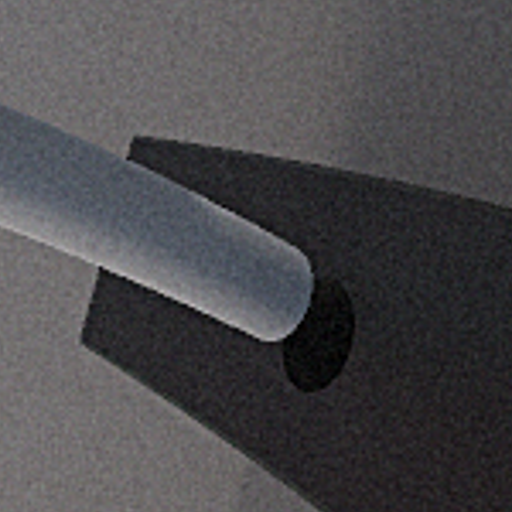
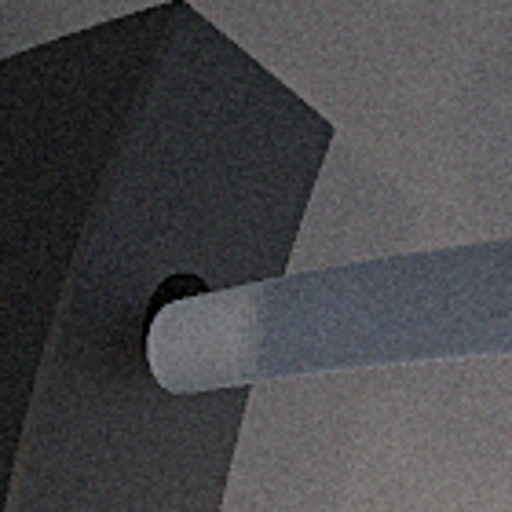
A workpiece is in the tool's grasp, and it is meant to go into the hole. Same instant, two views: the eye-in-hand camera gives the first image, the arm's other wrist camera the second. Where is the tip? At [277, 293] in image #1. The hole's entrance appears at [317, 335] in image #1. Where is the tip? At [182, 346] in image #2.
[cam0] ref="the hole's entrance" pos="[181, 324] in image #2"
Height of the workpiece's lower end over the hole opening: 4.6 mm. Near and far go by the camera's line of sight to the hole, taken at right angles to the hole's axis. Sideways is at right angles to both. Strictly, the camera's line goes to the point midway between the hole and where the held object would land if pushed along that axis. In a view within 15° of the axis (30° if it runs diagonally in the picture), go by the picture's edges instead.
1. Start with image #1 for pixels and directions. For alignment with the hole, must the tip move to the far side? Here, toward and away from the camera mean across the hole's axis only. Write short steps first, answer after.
Image #1: tip at [277, 293], hole at [317, 335]
Image #2: tip at [182, 346], hole at [181, 324]
Let g be the gap along the axis, d the offset away from image #1's camera, and s the offset downward in image #1
s ≈ -2.7 mm
In image #1 it looks 5.7 mm out along the axis: 0.76 g + 0.66 d + 0.01 s = 5.7
In image #2 it looks 2.6 mm across the axis (down is positive): 0.95 d + 0.31 s = 2.6
Solving: g = 4.4 mm, d = 3.6 mm
Final answer: no
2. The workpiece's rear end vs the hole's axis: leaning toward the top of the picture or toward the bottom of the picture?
up
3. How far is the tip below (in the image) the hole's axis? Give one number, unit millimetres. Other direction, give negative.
-2.7
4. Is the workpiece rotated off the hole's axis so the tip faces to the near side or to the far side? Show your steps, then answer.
Tip at [277, 293]
30 mm back along its center line: [72, 195]
If it were straight, that would be at [54, 213]
The difference has a component of 12.0 px to the near side
At about 4.26 px/mm, that's 12.0 / 4.26 = 2.8 mm
Its rear end leans asin(2.8 / 30) = 5° that way, so its tip points to the far side
Final answer: far side
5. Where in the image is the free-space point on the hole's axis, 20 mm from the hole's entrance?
[181, 284]
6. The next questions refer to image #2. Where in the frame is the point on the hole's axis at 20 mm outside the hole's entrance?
[300, 321]
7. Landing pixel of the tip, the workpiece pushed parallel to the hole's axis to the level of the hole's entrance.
[158, 347]
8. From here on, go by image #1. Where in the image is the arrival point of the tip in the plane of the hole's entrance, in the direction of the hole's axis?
[305, 304]
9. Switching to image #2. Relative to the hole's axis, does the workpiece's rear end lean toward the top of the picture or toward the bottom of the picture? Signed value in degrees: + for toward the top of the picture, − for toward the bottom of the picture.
6
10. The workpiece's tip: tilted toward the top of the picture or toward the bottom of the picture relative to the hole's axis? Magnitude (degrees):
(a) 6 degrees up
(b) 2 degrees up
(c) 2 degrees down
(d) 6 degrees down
d
